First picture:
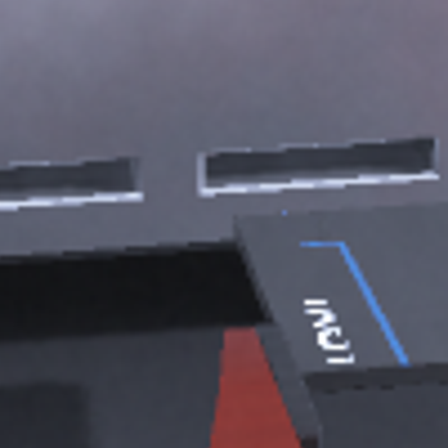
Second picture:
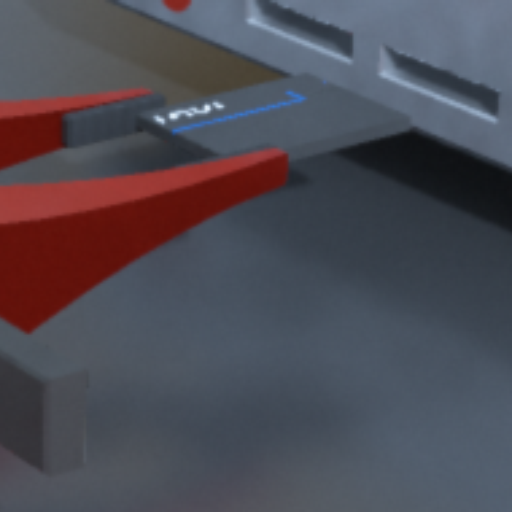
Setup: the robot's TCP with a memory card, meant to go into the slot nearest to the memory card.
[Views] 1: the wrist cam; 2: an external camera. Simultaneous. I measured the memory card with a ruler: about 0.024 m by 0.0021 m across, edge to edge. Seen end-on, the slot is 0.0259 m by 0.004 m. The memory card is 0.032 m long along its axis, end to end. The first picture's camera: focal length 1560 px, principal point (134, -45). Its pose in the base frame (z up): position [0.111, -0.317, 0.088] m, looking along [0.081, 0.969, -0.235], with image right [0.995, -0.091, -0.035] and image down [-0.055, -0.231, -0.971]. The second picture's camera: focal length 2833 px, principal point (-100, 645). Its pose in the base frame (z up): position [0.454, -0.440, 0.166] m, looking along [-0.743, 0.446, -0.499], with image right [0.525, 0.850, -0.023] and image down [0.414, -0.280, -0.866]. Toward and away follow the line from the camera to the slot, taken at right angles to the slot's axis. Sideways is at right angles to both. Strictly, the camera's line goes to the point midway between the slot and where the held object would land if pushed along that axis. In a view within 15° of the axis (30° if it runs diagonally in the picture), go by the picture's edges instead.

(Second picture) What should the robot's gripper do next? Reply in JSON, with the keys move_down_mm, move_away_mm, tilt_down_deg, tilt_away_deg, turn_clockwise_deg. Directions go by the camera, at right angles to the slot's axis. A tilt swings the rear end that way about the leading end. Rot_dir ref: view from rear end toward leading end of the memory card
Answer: {"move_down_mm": 0.2, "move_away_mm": 0.1, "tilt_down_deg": 0, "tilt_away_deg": 0, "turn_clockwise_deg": 0}
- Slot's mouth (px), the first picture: (319, 165)
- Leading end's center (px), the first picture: (351, 217)
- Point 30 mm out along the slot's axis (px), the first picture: (387, 282)
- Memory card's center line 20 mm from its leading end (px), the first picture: (402, 306)
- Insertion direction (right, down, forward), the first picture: [-0.09, -0.23, 0.97]
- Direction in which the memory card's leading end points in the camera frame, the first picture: [-0.09, -0.23, 0.97]
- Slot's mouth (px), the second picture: (437, 82)
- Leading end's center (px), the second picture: (358, 100)
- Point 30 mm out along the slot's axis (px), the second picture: (280, 121)
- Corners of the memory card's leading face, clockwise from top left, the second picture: (307, 72), (412, 116), (411, 130), (307, 85)
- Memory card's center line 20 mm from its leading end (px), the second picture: (251, 127)
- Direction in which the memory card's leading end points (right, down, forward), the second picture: [0.85, -0.28, 0.45]
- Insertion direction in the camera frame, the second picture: [0.85, -0.28, 0.45]
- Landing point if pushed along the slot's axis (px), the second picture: (437, 80)
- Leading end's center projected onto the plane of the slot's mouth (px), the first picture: (319, 163)
